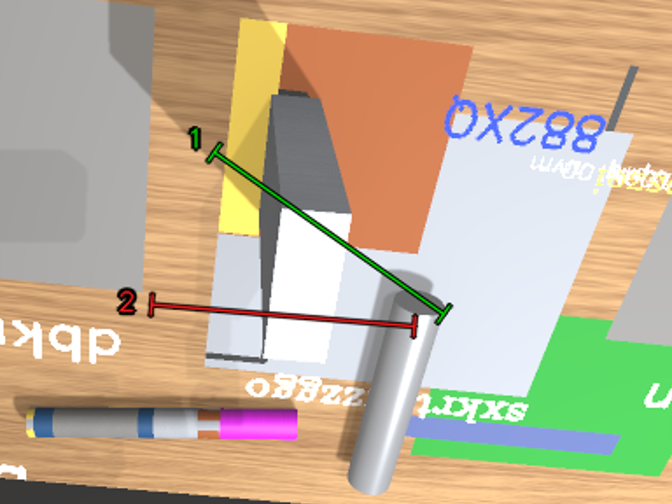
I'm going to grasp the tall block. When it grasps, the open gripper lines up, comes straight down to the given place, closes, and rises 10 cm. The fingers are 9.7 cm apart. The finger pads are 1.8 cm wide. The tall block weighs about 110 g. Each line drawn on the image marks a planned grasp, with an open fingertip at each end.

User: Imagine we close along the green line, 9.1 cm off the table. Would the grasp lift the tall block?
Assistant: Yes.
